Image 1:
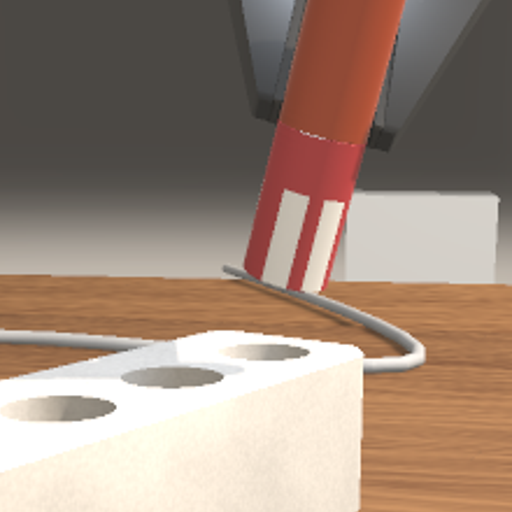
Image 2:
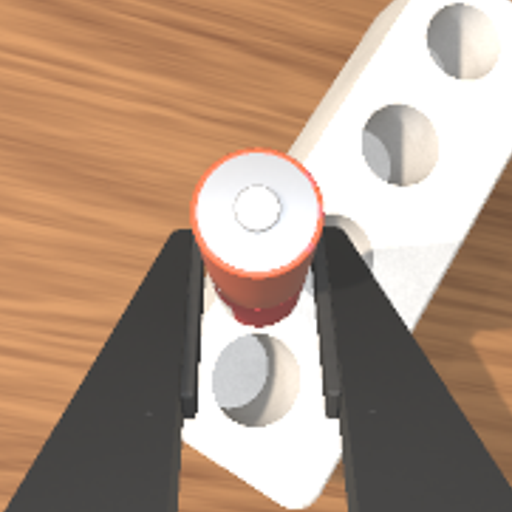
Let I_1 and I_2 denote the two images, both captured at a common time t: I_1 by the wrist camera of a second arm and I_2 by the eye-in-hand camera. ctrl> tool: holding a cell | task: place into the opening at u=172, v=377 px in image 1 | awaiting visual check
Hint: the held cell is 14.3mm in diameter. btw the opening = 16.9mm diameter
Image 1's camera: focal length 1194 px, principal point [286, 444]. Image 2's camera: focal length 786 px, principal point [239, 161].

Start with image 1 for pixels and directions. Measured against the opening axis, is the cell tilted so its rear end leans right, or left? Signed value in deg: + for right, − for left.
+13

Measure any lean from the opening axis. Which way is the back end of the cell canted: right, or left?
It's canted right.

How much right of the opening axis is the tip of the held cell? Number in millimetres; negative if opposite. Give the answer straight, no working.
+18.3

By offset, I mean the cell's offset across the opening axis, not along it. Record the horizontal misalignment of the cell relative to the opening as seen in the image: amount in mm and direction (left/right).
18.3 mm right

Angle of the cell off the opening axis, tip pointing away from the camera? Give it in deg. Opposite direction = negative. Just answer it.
+9

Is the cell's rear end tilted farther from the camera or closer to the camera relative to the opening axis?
Closer

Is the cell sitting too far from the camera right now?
Yes

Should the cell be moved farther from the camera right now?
No
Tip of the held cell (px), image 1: [284, 278]
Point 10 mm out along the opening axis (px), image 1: [171, 316]
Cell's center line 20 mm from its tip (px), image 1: [315, 158]
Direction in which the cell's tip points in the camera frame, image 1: [-0.25, 0.89, 0.39]
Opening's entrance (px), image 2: [331, 256]
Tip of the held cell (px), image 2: [258, 284]
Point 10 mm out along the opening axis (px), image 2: [349, 254]
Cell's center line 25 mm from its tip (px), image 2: [258, 255]
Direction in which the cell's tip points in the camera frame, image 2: [0.03, 0.31, 0.95]
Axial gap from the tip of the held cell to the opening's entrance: 15.6 mm
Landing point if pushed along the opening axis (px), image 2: [239, 285]
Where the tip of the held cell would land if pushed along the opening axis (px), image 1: [283, 371]
